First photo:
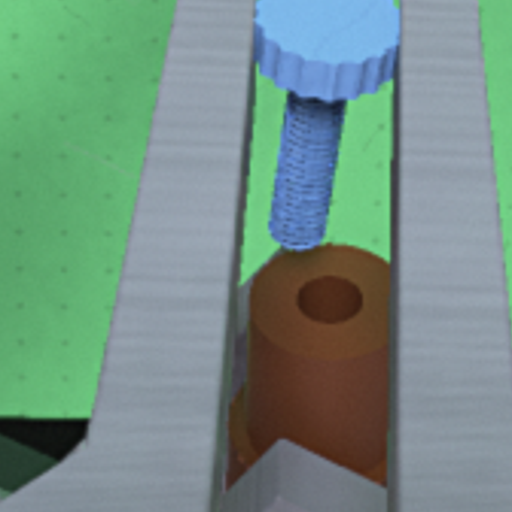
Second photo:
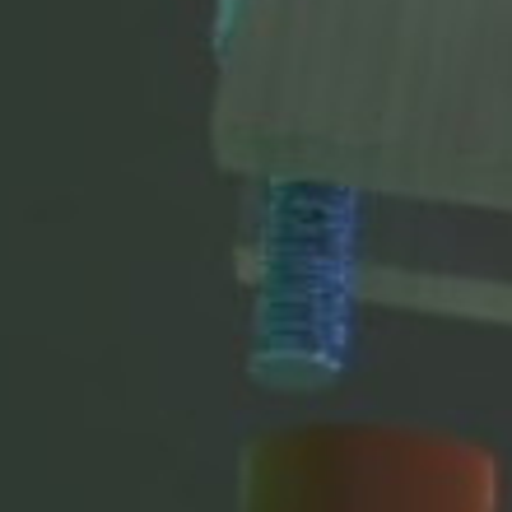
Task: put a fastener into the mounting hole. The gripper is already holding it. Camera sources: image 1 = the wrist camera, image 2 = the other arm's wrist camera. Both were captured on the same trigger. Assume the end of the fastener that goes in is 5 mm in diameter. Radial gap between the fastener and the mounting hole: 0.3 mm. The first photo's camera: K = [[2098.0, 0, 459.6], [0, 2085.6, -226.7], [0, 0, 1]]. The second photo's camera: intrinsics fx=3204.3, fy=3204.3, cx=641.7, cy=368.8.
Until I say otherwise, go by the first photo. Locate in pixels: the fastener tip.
(296, 230)

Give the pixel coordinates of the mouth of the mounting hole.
(330, 299)

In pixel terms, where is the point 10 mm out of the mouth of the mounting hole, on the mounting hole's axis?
(334, 209)

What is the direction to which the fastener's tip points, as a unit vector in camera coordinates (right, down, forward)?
[-0.15, 0.85, 0.50]

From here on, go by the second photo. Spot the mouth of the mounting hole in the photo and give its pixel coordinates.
(369, 461)

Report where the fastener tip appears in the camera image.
(294, 374)

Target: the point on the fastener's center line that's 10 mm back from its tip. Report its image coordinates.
(309, 207)

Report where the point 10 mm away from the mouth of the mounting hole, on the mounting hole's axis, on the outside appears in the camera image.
(381, 288)

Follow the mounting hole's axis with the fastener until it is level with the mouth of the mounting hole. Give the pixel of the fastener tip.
(289, 440)

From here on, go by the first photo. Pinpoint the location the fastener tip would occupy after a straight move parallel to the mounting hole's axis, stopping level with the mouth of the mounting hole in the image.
(295, 262)

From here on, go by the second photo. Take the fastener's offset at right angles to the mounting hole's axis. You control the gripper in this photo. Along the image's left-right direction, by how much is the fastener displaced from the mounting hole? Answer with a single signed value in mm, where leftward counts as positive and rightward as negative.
+4.4 mm

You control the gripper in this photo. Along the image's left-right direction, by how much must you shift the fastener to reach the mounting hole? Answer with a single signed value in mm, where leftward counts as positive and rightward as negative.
-4.4 mm

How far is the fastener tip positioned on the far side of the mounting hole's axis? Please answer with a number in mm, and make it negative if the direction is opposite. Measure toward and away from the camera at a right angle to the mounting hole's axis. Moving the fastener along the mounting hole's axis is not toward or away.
-2.8

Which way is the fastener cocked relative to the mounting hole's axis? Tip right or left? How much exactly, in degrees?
0 deg

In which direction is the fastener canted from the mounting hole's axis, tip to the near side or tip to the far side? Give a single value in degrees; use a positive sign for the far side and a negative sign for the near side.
-5

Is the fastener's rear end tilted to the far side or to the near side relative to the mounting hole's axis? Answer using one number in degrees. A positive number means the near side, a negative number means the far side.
-5

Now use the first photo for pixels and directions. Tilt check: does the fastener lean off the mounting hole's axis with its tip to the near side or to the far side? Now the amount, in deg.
0 deg

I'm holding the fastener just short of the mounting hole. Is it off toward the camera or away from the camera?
It's off away from the camera.

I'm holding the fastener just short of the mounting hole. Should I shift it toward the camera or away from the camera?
I should shift it toward the camera.
